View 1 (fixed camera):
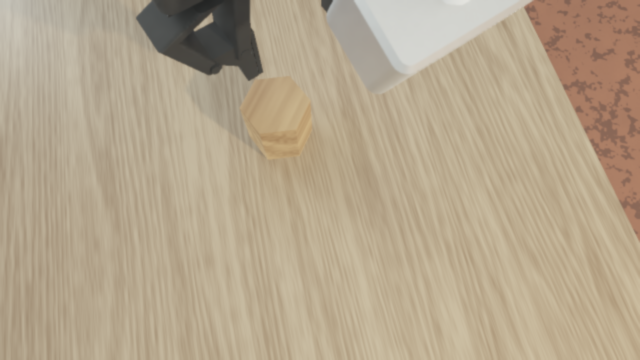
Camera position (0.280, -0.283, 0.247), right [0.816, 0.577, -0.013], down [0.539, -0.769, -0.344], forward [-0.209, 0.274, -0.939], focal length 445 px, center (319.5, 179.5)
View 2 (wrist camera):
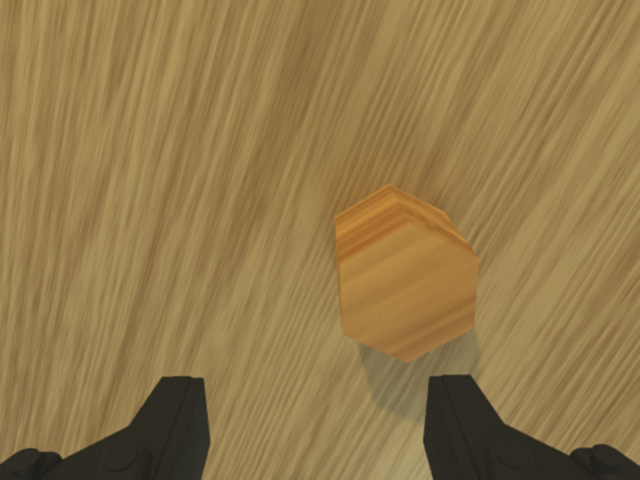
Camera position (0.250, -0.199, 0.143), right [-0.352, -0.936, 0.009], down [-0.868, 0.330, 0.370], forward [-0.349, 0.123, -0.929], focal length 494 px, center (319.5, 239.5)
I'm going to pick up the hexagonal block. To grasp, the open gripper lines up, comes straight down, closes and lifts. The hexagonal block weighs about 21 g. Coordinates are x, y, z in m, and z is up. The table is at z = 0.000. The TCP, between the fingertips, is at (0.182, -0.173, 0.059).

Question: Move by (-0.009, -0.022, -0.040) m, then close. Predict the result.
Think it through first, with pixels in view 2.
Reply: Open fingertips: (319, 315) and (480, 314)
Their height above the table: 0.020 m
Way in: clear.
The fingers overlap it by 0.016 m from their tips.
Width at the pads: 0.032 m
Once gripped, the pads press on it head-on.
Weight: about 21 g
Center of mass: (397, 267), 0.012 m horizontally from the middle of where it's gripped
The pads can hold that.
Answer: It's held firmly, and lifts cleanly.

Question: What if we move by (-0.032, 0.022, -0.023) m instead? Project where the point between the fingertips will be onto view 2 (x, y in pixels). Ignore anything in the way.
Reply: (286, 461)

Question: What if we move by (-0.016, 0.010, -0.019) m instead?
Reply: (302, 414)
